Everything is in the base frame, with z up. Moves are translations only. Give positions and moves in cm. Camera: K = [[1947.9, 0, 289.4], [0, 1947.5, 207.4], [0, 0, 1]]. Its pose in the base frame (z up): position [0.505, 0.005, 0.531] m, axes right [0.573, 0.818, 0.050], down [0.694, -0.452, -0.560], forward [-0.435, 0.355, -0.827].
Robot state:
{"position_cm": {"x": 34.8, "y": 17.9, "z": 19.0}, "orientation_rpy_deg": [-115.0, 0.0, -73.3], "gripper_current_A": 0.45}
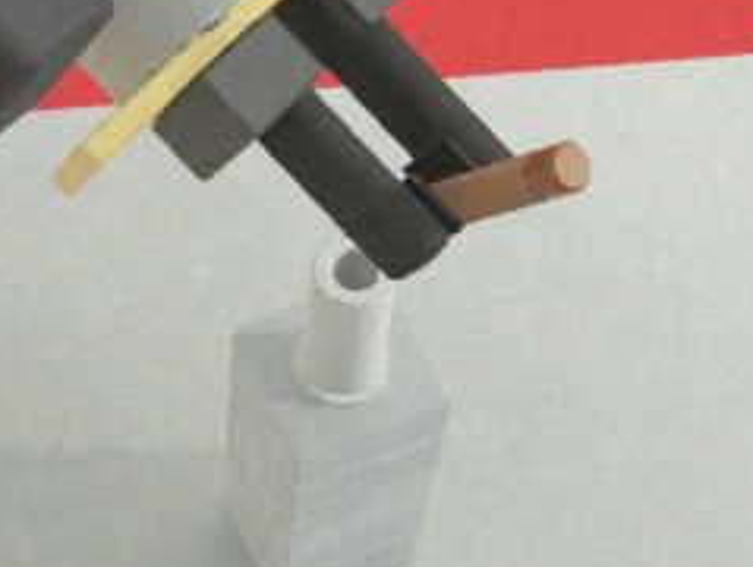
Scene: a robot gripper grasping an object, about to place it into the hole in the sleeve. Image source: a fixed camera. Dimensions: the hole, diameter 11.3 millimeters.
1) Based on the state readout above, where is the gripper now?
{"x": 34.8, "y": 17.9, "z": 19.0}
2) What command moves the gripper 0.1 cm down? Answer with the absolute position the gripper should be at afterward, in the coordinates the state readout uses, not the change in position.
{"x": 34.8, "y": 17.9, "z": 18.9}
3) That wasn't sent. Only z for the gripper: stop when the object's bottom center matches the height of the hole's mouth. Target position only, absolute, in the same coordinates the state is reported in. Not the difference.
{"x": 34.8, "y": 17.9, "z": 18.0}
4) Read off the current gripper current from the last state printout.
0.45 A
